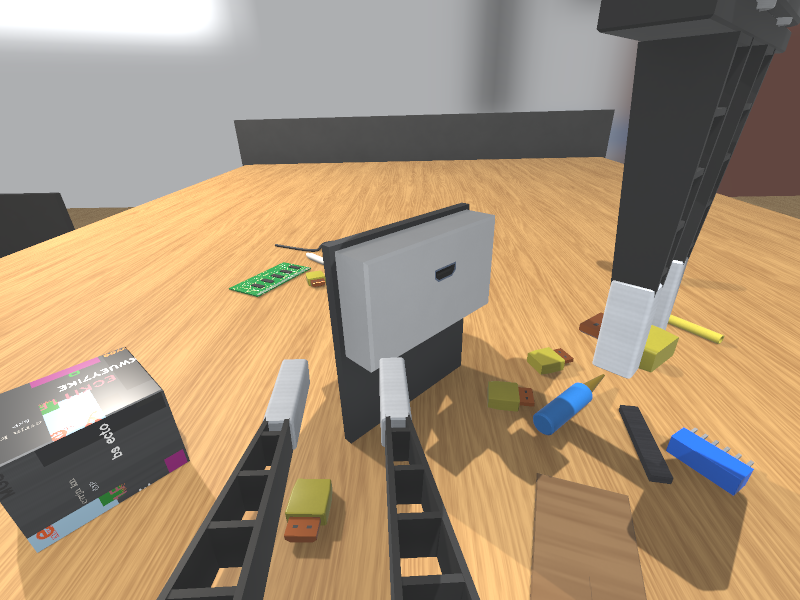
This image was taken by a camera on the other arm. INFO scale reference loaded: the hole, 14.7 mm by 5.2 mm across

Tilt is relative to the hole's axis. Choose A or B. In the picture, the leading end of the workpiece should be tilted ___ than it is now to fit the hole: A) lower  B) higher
A
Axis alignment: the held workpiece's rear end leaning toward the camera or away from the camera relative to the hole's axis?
Toward
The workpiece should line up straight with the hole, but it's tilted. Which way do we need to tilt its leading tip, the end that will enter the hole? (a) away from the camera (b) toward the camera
b
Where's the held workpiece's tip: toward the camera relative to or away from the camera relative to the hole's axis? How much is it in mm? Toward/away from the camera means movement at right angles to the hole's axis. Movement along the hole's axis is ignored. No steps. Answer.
1.1 mm toward
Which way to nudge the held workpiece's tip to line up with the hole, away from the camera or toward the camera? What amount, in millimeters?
1.1 mm away
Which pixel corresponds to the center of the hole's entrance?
(445, 272)
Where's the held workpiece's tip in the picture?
(589, 322)
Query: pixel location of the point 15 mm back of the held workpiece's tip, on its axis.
(628, 339)
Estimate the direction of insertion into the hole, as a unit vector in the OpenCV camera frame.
[-0.70, -0.30, 0.64]
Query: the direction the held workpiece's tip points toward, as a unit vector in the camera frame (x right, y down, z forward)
[-0.59, -0.35, 0.73]
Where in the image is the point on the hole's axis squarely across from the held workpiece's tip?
(590, 320)
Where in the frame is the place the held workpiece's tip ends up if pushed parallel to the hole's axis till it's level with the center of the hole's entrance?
(443, 273)
